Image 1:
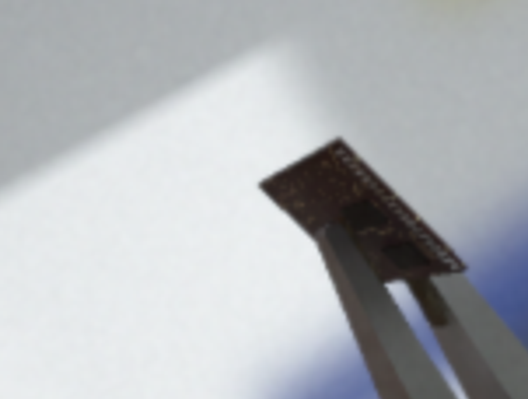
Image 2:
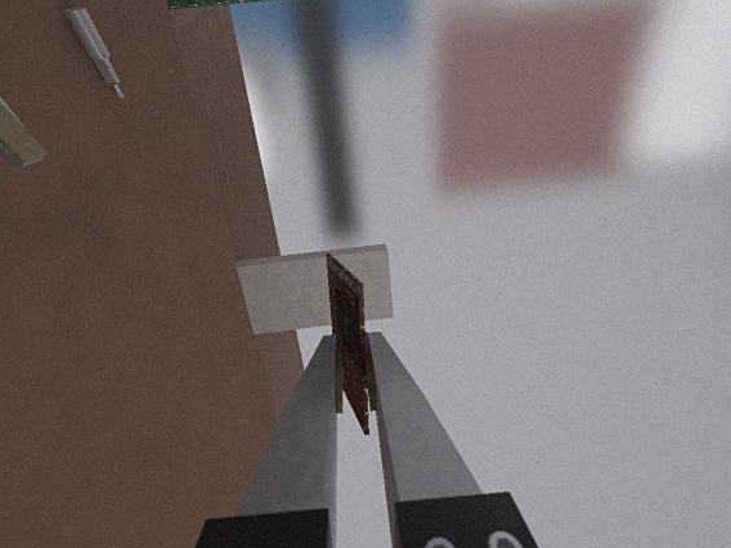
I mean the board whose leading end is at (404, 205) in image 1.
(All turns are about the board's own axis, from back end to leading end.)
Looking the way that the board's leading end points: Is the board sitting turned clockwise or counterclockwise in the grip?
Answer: clockwise
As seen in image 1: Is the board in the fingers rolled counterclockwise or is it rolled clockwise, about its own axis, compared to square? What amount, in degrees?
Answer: counterclockwise, 16 degrees
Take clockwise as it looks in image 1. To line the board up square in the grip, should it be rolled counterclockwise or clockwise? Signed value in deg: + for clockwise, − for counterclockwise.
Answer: 16
